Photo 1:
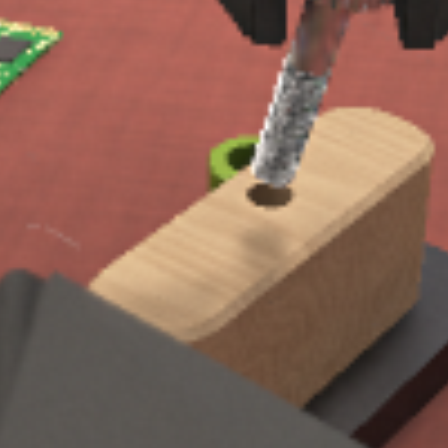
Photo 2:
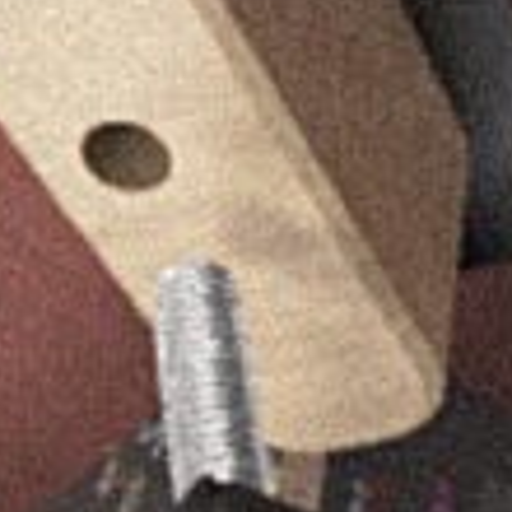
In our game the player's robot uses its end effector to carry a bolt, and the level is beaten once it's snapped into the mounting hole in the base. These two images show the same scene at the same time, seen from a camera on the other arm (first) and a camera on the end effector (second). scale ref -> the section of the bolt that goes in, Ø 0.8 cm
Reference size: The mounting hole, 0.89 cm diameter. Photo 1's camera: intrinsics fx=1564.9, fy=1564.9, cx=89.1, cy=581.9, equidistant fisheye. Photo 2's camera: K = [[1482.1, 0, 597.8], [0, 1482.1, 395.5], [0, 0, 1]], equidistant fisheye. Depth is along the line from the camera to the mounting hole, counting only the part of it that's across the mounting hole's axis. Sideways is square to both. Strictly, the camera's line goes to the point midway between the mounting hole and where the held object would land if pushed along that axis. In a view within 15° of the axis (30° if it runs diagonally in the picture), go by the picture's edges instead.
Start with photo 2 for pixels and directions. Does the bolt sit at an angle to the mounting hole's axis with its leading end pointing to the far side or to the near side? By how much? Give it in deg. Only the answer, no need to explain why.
Far side, 9°
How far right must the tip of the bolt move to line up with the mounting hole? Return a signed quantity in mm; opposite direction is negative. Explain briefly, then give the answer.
Leading end at [195, 291], mounting hole at [126, 157]
Gap along the axis ≈ 11.5 mm
Pushed straight in, it lands at [219, 200]
Its miss has a component of 102.3 px right
Scale that way ≈ 10.79 px/mm
Offset = 102.3 / 10.79 = 9.5 mm
Final answer: -9.5
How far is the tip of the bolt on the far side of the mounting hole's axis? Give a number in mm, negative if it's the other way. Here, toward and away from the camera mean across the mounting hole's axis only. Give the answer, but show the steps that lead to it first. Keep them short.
Photo 2: leading end at [195, 291], mounting hole at [126, 157]
Photo 1: leading end at [273, 171], mounting hole at [270, 194]
Let g be the gap along the axis, d the offset away from photo 2's camera, and s the offset to the right in photo 2
s ≈ 9.5 mm
In photo 2 it looks 9.0 mm out along the axis: 0.7 g + 0.71 d - 0.03 s = 9.0
In photo 1 it looks 0.4 mm across the axis (right is positive): -0.97 d + 0.23 s = 0.4
Solving: g = 11.4 mm, d = 1.8 mm
Final answer: 1.8
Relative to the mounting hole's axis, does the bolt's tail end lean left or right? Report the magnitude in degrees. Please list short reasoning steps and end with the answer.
Leading end at [195, 291]
10 mm back along its center line: [206, 373]
If it were straight, that would be at [172, 379]
The difference has a component of 30.0 px right
At about 11.99 px/mm, that's 30.0 / 11.99 = 2.5 mm
Its tail end leans asin(2.5 / 10) = 14° that way, so its leading end points left
Final answer: Right, 14°
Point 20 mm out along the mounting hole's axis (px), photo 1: [272, 103]
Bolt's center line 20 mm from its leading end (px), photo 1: [300, 91]
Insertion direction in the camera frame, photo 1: [0.05, 0.67, 0.74]
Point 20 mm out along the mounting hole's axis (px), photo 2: [71, 321]
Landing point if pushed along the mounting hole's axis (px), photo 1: [271, 223]
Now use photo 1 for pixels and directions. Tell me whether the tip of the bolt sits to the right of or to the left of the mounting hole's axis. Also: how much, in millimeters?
Right, 0.4 mm
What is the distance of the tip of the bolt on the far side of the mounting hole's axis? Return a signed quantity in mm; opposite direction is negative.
-9.6
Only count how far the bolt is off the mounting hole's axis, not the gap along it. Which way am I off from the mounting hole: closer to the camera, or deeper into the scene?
Closer to the camera.
